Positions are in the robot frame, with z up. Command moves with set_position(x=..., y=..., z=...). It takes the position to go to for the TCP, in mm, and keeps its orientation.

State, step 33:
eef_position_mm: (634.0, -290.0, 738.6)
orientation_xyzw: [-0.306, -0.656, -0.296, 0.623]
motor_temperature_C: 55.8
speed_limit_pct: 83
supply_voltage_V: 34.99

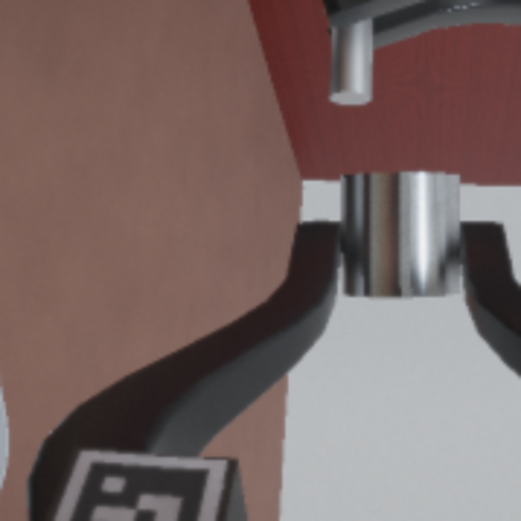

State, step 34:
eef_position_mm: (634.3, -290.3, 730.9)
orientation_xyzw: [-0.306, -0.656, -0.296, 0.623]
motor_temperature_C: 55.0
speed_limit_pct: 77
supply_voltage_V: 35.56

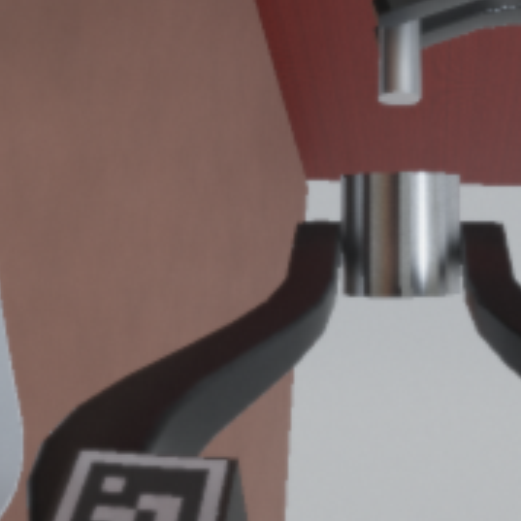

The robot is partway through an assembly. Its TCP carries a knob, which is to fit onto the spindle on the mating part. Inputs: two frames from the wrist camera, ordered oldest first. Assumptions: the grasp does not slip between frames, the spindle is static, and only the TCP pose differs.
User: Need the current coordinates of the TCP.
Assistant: (634.3, -290.3, 730.9)
